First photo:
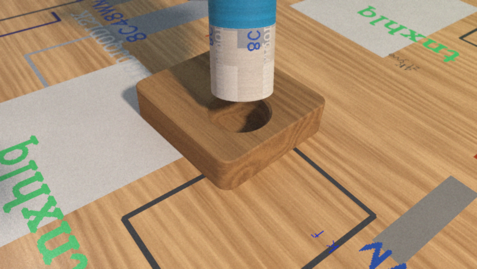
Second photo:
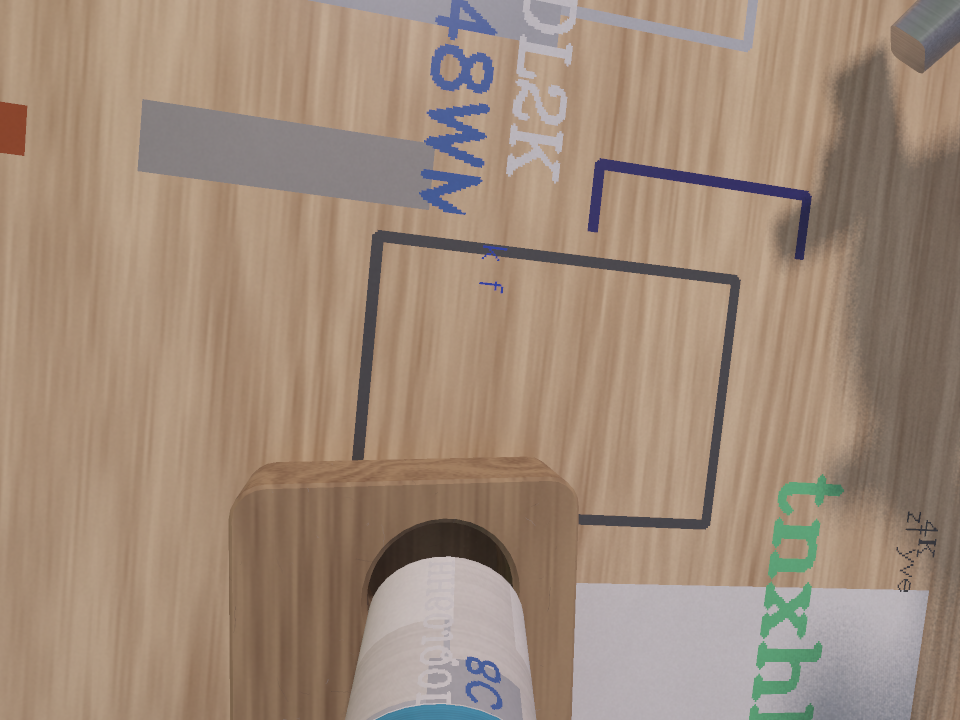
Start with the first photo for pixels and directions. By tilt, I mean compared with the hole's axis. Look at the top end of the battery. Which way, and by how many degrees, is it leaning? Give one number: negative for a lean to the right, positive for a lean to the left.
+3°

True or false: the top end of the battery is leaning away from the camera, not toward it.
True

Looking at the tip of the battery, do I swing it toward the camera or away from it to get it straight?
Away

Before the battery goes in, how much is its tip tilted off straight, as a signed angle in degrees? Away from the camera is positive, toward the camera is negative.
-16°

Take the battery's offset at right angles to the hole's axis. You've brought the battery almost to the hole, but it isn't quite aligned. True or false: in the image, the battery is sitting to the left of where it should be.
False

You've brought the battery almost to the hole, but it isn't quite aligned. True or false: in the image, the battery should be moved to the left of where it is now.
True
